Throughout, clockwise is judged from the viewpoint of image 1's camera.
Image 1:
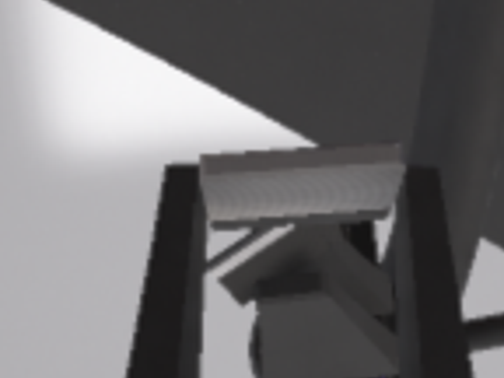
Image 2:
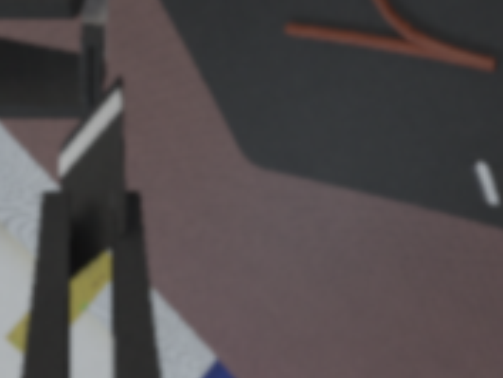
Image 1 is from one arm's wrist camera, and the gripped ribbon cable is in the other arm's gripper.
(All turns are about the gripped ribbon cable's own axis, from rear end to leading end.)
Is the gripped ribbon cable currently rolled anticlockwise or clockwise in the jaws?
anticlockwise

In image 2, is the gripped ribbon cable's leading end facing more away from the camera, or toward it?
away
